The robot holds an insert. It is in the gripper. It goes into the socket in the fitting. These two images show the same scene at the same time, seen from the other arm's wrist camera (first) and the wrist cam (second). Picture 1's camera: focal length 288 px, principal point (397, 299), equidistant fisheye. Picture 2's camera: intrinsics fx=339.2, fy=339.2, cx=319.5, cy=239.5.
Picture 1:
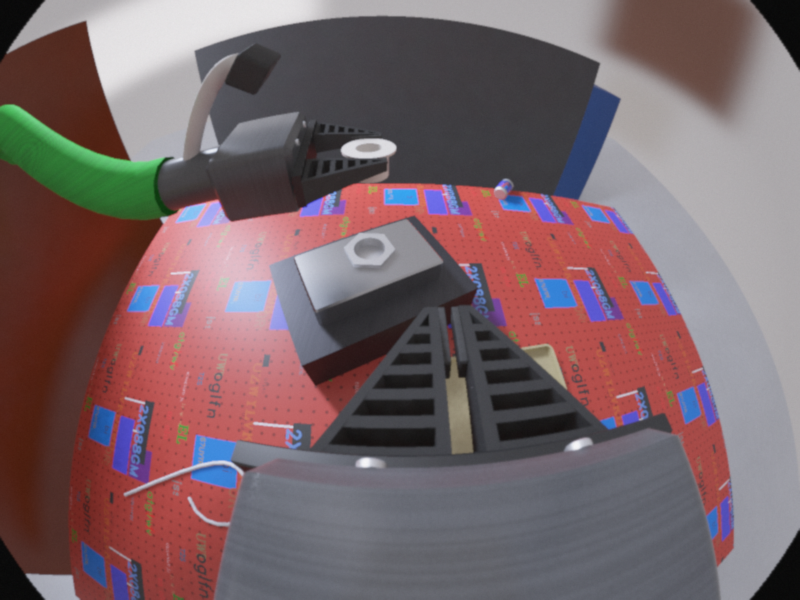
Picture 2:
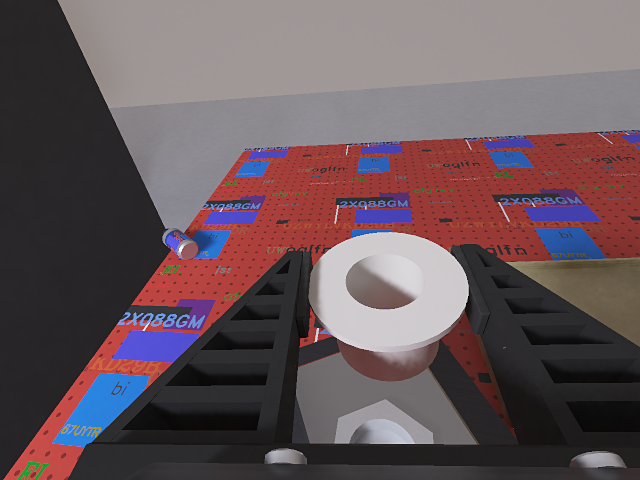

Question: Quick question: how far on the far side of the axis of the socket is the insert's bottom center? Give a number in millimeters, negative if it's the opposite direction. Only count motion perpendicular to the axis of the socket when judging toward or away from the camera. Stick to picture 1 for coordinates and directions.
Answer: -1

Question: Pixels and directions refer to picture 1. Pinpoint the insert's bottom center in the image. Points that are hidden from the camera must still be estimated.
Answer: (369, 174)

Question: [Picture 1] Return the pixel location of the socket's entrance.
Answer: (369, 248)

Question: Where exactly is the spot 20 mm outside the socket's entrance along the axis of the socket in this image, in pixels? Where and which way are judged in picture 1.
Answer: (368, 232)

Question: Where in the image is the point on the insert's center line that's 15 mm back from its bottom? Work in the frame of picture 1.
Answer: (368, 156)

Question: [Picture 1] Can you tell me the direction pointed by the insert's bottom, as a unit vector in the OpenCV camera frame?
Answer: [-0.03, 0.62, 0.79]

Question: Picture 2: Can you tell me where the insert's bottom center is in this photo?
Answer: (386, 334)

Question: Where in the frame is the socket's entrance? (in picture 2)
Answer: (382, 454)

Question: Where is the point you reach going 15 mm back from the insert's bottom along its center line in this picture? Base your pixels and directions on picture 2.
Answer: (385, 299)

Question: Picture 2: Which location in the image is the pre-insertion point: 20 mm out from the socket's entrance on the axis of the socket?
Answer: (383, 434)

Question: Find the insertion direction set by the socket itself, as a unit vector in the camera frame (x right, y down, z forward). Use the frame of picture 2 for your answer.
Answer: [0.10, 0.79, 0.61]

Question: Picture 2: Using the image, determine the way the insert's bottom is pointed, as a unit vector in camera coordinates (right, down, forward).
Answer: [0.15, 0.78, 0.61]

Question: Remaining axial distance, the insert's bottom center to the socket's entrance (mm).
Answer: 79 mm

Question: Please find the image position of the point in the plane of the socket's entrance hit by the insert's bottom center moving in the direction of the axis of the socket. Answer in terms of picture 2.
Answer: (383, 447)

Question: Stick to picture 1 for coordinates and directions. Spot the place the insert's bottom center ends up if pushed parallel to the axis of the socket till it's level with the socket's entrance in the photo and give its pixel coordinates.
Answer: (372, 248)

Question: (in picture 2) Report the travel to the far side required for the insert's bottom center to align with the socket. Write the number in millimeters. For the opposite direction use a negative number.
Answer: -3

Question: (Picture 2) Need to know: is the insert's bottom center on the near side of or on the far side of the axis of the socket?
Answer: far side
